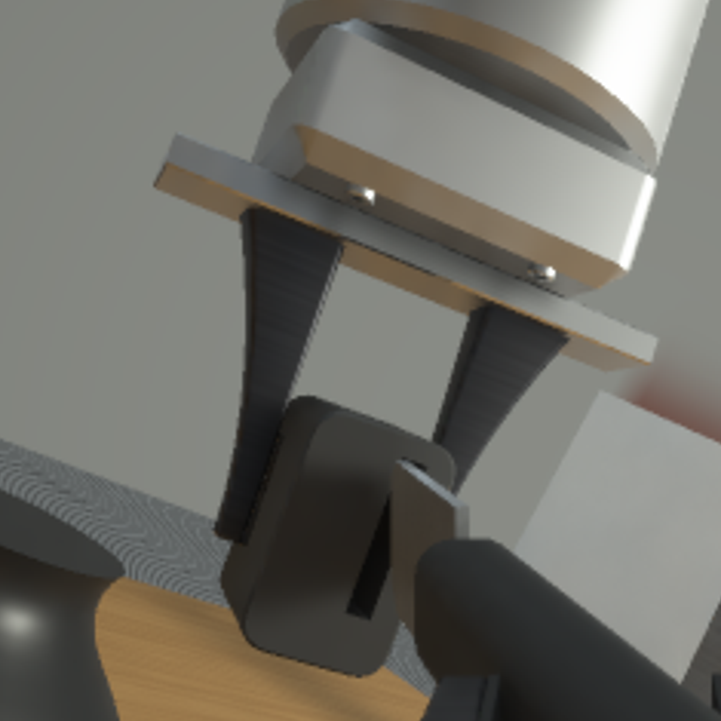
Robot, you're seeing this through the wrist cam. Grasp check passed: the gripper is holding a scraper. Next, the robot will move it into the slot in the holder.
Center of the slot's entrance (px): (386, 539)
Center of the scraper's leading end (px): (394, 529)
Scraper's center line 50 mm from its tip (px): (457, 597)
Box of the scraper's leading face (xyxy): [391, 474, 397, 583]
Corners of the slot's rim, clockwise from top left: (402, 457), (427, 466), (370, 620), (344, 613)
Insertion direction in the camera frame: [-0.36, -0.13, 0.93]
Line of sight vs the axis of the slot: 16.4°
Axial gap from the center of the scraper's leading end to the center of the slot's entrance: 1 mm
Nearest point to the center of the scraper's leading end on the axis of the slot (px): (387, 540)
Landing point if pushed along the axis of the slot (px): (393, 528)
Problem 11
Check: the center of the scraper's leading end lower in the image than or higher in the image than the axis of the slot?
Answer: Higher
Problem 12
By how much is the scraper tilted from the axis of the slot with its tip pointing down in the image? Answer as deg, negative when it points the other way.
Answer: 0.1
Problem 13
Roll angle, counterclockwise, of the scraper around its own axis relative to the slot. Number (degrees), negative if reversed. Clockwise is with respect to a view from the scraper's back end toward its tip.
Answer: 20.8
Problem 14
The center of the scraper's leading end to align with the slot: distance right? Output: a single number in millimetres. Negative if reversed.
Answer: -1
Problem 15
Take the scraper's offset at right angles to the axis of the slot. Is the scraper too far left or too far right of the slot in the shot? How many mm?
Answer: Right, 1 mm
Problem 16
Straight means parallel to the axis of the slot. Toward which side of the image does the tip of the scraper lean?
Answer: Right
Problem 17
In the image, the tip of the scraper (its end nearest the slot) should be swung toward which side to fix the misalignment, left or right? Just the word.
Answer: left
